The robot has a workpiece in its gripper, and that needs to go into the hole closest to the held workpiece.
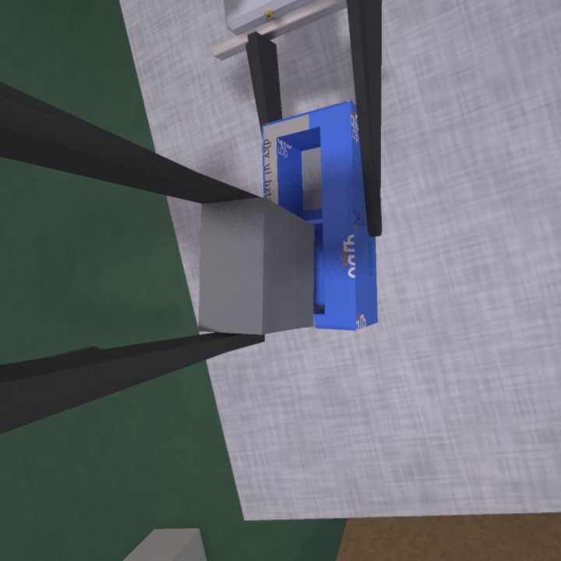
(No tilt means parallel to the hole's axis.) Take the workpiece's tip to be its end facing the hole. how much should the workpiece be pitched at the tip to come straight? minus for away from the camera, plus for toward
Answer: +8°
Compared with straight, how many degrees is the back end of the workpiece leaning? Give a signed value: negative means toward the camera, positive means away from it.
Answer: -8°
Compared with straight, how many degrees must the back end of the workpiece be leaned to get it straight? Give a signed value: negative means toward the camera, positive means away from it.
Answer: +8°
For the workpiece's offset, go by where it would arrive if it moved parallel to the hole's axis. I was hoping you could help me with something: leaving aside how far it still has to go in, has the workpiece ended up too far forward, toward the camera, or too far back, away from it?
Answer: forward
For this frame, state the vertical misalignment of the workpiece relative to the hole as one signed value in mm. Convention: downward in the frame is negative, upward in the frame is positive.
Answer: -3.0 mm
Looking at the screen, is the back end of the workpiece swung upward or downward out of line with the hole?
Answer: upward
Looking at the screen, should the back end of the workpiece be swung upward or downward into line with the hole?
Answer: downward
